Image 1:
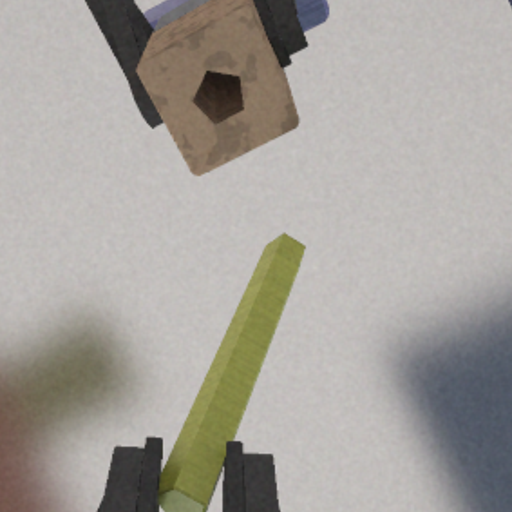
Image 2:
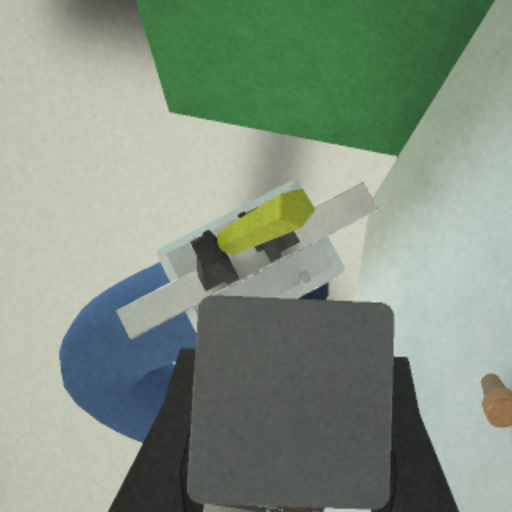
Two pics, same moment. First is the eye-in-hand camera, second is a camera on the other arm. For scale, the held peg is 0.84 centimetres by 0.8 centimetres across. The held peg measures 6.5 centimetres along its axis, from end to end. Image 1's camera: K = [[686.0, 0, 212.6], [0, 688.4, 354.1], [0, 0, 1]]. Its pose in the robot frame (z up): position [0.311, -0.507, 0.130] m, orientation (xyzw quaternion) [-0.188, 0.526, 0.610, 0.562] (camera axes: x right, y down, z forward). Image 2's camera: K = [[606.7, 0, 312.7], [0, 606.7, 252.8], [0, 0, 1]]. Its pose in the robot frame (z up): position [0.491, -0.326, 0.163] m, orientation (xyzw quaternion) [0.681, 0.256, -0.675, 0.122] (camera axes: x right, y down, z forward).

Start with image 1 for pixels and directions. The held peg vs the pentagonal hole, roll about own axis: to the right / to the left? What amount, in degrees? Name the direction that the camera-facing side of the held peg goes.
18.7° right

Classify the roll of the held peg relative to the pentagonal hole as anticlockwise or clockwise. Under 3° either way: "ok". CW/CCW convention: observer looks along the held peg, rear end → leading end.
clockwise

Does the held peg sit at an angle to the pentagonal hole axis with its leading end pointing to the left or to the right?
right

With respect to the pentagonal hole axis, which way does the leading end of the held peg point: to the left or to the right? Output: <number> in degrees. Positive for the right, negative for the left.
+17.8

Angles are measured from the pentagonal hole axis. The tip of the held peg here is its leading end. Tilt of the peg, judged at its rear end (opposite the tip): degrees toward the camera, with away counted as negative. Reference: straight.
-6.2°

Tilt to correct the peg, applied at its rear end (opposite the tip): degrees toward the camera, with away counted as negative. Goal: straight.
6.2°

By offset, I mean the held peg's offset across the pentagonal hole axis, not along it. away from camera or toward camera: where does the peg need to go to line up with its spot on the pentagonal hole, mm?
toward camera, 30.9 mm
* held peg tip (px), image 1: (286, 250)
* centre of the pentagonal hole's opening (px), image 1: (219, 96)
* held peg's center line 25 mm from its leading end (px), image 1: (254, 326)
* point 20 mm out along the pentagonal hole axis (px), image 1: (218, 129)
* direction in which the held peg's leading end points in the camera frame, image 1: [0.30, -0.65, 0.69]
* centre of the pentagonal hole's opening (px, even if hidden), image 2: (294, 366)
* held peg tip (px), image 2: (296, 207)
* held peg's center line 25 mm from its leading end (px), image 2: (264, 223)
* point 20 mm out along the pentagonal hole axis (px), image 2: (294, 359)
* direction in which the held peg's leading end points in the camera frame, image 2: [0.35, -0.09, -0.93]
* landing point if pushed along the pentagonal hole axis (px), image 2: (296, 203)
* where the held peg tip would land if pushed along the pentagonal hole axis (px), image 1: (285, 241)
